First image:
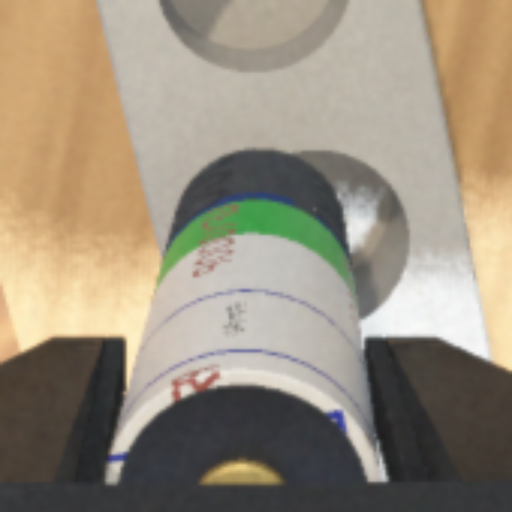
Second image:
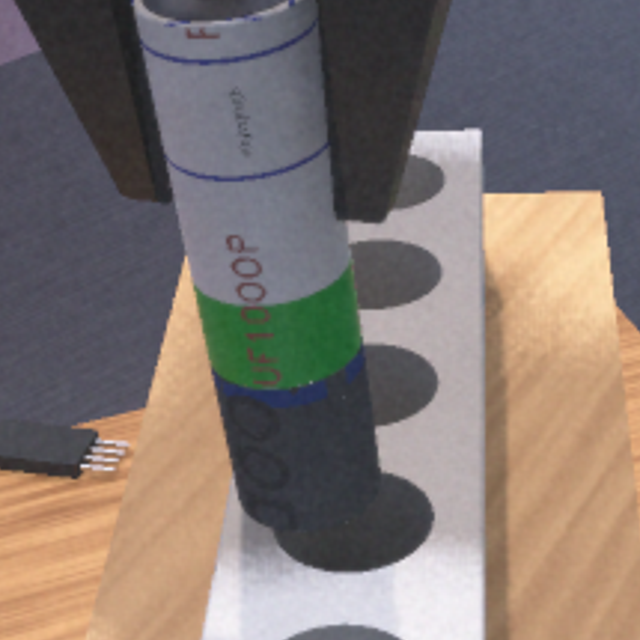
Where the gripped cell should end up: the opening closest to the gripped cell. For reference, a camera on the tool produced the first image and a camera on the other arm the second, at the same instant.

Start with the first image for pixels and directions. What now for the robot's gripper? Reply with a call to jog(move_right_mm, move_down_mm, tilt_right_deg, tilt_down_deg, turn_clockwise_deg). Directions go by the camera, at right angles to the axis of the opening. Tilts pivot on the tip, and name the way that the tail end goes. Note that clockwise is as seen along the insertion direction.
jog(6.1, 1.9, 3, -1, 0)
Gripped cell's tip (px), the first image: (259, 232)
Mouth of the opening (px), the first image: (315, 243)
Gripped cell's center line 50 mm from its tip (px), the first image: (248, 414)
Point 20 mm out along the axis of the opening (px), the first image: (328, 297)
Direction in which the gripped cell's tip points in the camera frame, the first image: [0.04, -0.30, 0.95]
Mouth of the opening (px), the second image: (353, 519)
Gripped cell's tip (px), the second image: (310, 487)
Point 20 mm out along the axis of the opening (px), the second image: (341, 389)
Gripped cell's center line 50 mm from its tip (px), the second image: (246, 123)
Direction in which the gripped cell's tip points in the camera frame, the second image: [0.08, 0.74, 0.67]
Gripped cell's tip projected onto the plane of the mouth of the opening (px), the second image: (312, 503)
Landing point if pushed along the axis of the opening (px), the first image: (258, 225)

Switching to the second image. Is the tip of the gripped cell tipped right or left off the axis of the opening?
Right

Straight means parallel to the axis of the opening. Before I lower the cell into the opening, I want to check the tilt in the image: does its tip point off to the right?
Yes

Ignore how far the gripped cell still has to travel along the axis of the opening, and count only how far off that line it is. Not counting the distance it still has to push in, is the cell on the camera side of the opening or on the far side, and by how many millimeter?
On the far side, 4.0 mm.

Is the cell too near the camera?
No
